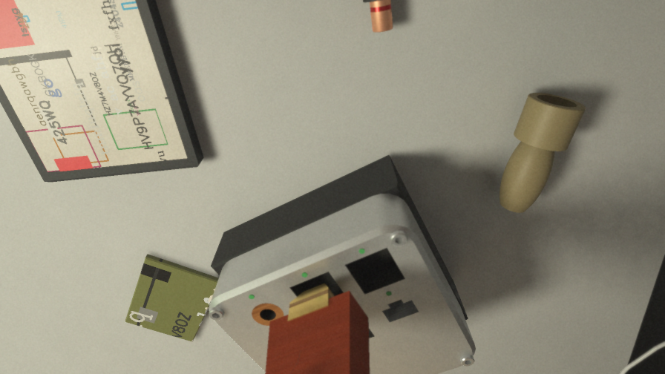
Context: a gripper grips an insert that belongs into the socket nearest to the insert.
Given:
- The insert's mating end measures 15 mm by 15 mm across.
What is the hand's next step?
It's lined up and straight, so guide it straight in.

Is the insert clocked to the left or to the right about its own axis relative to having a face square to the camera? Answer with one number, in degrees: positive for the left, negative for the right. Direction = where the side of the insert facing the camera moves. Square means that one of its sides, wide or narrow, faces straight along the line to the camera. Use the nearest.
+30
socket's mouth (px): (319,294)
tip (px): (319,295)
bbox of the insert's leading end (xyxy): [303, 283, 335, 306]
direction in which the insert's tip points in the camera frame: [0.00, -0.50, 0.87]

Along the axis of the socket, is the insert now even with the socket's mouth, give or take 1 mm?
yes
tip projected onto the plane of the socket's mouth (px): (319,294)
